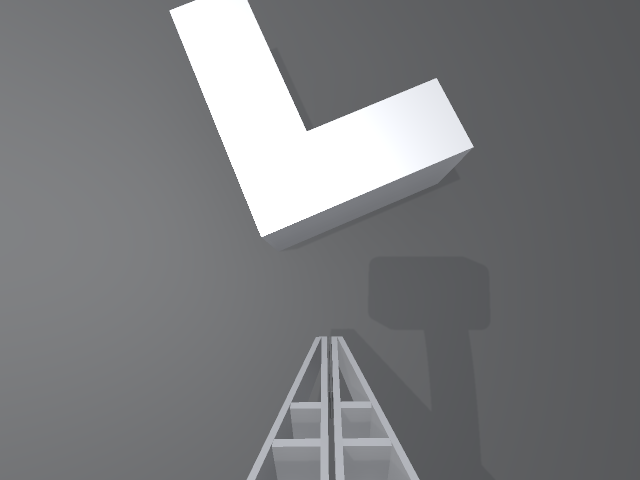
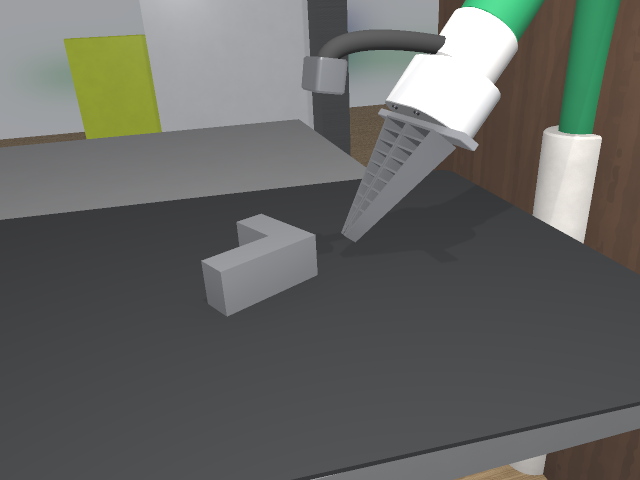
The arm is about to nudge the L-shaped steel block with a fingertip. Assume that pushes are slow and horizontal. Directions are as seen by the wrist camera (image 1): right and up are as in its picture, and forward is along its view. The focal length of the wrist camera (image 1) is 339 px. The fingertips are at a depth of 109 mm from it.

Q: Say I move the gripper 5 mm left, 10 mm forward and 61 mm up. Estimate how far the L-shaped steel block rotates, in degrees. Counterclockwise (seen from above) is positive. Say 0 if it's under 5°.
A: 0

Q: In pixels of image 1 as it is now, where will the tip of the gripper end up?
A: (313, 165)
